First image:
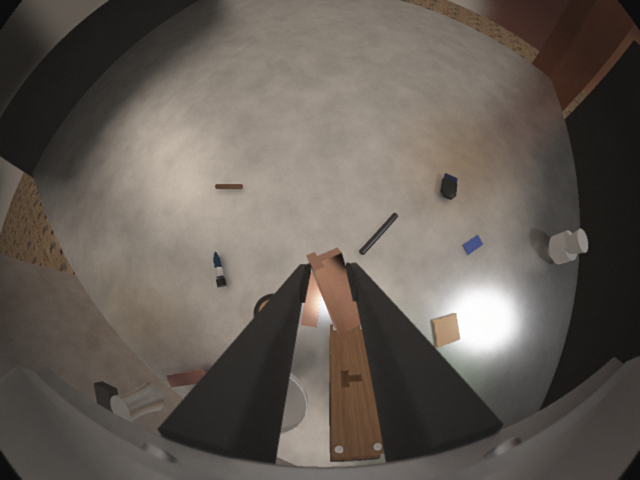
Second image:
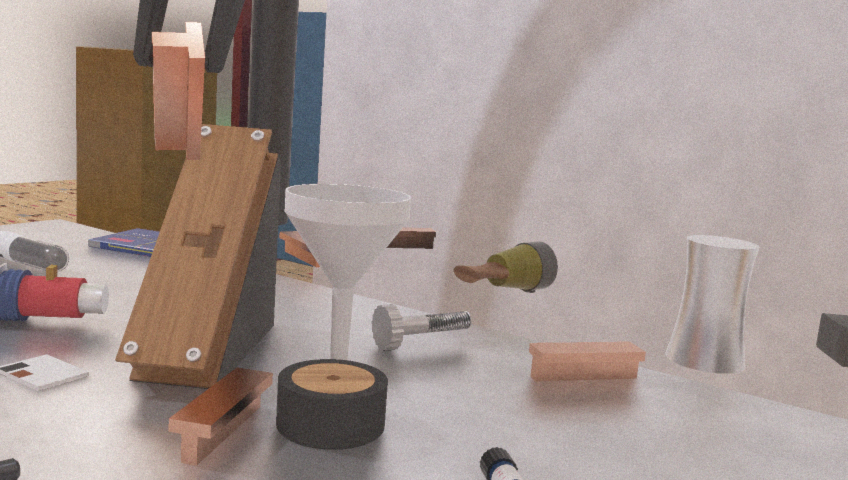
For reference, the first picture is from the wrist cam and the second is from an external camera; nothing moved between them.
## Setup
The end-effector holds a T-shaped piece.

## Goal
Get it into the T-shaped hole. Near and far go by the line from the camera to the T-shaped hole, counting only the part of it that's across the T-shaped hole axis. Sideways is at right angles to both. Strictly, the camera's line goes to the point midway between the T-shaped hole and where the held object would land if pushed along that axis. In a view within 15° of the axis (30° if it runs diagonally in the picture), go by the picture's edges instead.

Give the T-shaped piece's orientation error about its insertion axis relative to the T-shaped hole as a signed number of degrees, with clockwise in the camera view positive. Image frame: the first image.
-19°

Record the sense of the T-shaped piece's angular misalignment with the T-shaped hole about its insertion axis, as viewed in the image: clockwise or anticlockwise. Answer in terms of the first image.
anticlockwise

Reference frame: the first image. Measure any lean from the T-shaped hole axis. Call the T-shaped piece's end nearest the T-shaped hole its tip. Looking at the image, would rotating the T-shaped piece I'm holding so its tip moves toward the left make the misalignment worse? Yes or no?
No

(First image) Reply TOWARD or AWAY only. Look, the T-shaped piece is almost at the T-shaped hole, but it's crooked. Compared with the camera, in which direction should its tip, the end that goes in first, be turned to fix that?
TOWARD

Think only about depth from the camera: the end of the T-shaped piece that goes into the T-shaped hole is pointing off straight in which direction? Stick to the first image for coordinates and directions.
Away from the camera

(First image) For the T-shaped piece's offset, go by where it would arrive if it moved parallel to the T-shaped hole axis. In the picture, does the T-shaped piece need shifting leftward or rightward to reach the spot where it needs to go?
It needs shifting rightward.
